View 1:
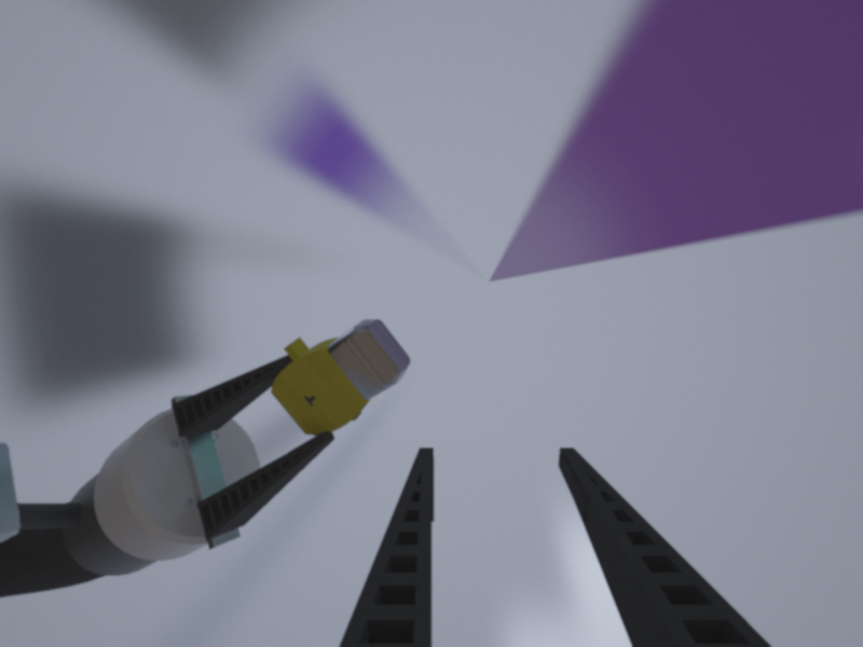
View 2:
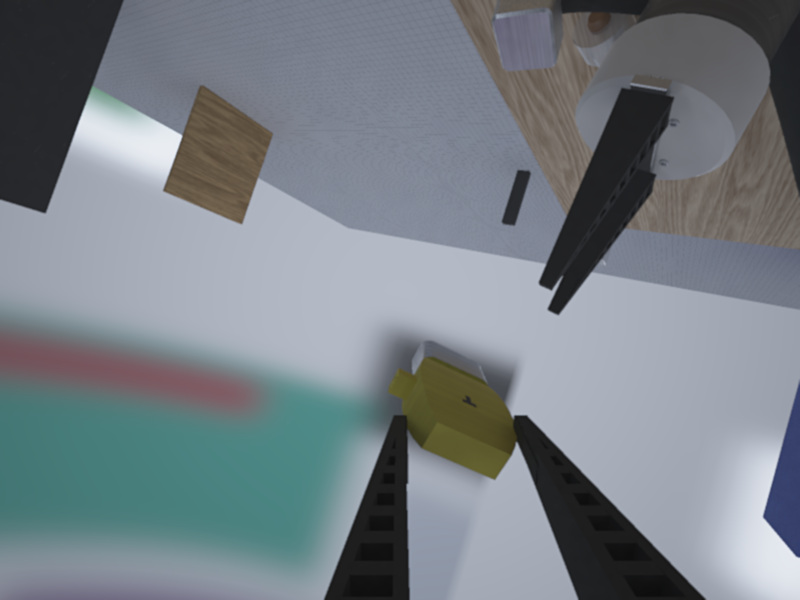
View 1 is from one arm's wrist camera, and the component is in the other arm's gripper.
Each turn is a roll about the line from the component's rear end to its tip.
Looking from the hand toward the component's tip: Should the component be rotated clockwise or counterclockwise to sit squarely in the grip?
Counterclockwise
